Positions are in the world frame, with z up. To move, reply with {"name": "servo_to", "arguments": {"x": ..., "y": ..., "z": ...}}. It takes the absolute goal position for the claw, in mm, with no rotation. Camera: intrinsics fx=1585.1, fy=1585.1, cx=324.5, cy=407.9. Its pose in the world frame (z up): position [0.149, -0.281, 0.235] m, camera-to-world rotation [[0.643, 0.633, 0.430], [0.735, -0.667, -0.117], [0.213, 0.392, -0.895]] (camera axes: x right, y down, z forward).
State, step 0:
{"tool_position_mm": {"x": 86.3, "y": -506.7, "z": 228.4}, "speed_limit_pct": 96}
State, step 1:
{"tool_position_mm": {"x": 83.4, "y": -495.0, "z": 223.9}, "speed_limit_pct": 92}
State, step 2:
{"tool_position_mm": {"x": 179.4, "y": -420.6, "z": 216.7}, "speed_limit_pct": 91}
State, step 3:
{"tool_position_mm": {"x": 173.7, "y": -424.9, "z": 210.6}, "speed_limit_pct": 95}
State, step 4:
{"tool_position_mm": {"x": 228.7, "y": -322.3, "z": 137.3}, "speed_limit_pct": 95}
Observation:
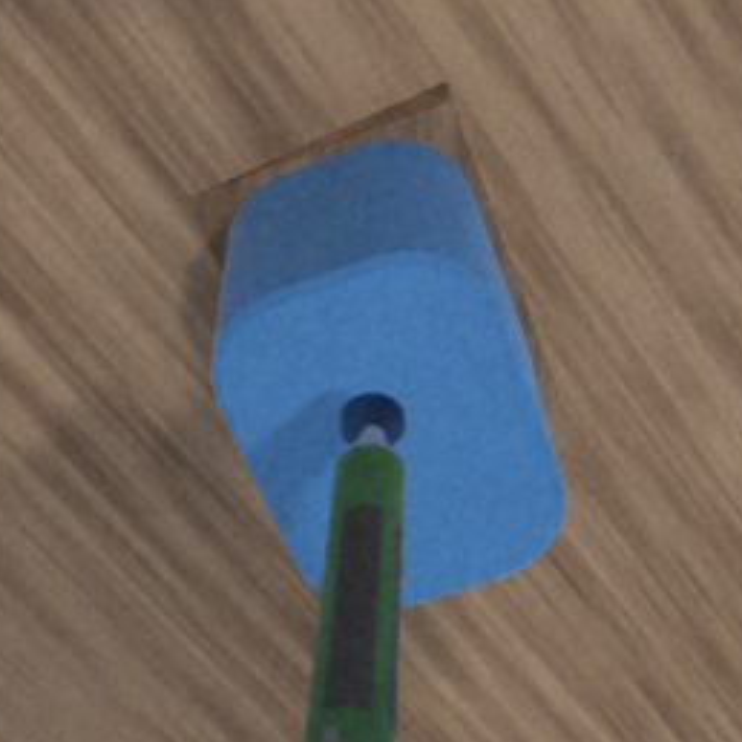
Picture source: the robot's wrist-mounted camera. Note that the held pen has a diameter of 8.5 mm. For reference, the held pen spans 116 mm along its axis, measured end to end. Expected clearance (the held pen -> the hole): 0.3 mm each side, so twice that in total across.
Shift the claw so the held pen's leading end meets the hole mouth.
{"name": "servo_to", "arguments": {"x": 234.4, "y": -323.8, "z": 126.1}}
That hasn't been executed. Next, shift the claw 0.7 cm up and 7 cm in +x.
{"name": "servo_to", "arguments": {"x": 298.7, "y": -322.3, "z": 144.3}}
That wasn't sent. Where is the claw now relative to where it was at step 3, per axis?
{"x": 55.0, "y": 102.6, "z": -73.3}
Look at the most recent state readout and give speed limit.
95%
